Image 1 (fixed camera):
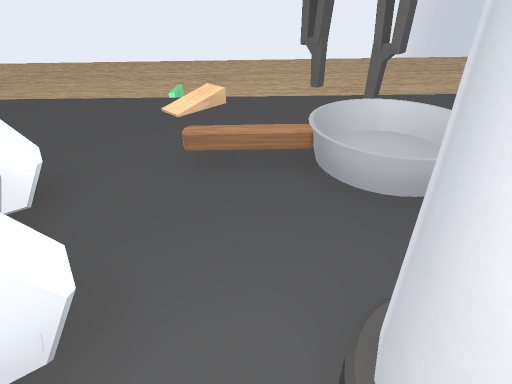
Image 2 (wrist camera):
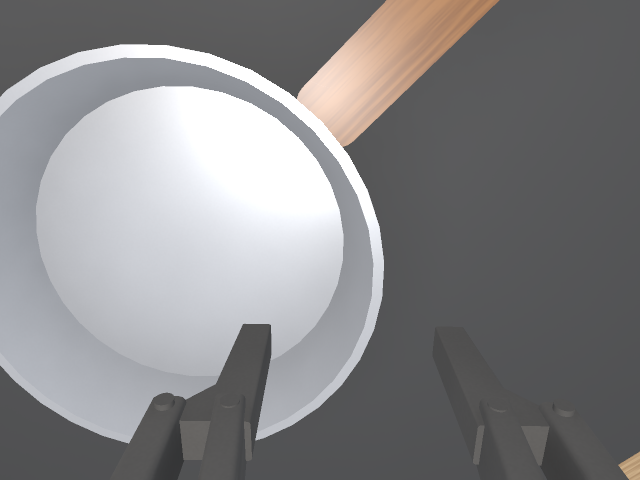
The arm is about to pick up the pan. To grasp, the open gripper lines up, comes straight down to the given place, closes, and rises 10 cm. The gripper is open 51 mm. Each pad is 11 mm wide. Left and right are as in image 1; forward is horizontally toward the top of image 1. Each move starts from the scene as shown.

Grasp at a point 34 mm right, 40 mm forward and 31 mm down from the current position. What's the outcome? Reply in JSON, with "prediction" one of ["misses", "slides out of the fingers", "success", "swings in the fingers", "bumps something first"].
{"prediction": "bumps something first"}

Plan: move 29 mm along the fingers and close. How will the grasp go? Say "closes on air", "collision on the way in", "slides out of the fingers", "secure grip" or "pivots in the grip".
pivots in the grip

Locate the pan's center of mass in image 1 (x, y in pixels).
(377, 147)

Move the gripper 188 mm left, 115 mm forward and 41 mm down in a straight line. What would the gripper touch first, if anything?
The wedge

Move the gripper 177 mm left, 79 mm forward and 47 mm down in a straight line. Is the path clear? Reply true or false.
false
